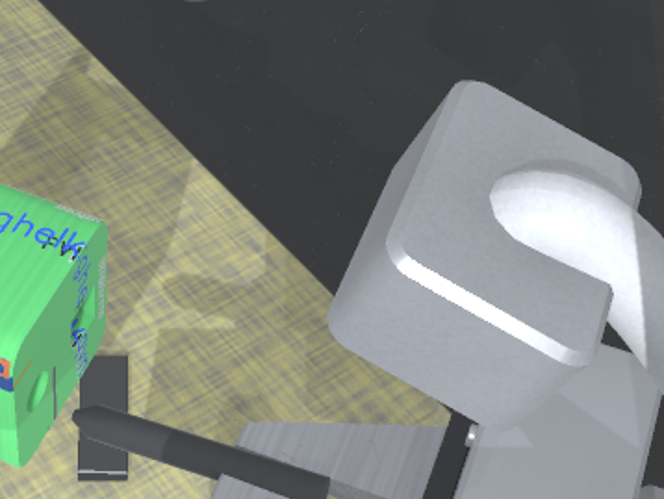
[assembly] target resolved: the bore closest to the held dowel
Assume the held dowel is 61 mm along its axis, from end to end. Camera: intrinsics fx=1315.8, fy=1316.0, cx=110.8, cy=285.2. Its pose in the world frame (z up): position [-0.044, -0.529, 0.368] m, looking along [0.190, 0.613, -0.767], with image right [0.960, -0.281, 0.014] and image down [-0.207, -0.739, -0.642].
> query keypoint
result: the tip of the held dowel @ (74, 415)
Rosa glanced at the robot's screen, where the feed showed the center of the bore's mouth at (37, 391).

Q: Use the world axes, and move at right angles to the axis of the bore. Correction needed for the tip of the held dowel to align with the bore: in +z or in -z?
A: +z
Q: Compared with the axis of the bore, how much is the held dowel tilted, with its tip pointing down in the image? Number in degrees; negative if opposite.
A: 4
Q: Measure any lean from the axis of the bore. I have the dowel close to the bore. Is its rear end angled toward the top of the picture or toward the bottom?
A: Top
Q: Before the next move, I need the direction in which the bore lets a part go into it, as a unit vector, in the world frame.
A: [-0.74, 0.67, 0.00]
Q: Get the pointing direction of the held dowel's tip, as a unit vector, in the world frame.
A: [-0.75, 0.65, -0.11]
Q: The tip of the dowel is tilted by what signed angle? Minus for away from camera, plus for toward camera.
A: -5°
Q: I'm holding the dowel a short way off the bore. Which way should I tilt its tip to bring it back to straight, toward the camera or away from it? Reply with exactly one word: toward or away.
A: toward
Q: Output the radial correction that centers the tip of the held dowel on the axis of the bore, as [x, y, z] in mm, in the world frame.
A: [-0.1, -0.1, 3.8]
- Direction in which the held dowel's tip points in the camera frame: [-0.90, -0.25, 0.34]
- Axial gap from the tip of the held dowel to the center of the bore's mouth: 9.5 mm
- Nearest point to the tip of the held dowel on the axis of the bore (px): (73, 406)
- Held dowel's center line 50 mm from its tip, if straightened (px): (274, 496)
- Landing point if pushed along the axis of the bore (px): (38, 400)
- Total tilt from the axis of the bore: 6°
